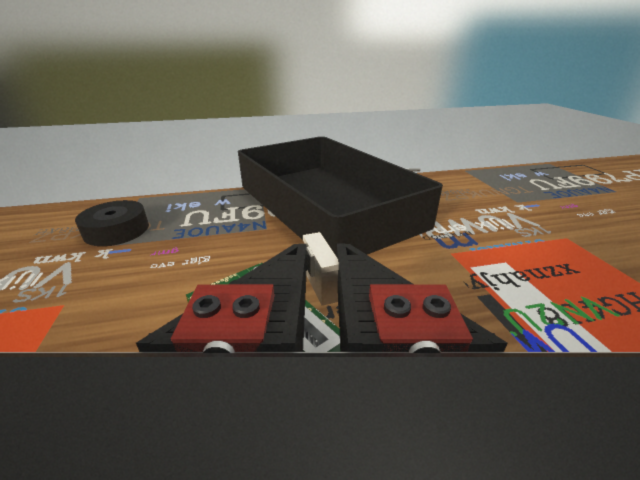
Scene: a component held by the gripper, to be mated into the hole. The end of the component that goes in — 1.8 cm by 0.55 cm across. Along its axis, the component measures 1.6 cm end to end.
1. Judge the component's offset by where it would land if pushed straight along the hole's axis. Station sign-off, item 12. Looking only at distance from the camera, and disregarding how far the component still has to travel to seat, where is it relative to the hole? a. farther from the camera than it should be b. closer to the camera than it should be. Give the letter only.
b
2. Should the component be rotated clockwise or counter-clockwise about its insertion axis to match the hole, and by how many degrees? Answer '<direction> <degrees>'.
counter-clockwise 21
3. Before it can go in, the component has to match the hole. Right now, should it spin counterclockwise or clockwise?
counterclockwise
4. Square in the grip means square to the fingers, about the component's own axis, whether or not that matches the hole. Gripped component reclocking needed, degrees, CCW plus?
-19°
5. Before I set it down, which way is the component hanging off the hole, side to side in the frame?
Right
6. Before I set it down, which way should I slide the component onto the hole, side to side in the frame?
Left
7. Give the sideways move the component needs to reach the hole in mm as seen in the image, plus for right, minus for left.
-5.4 mm
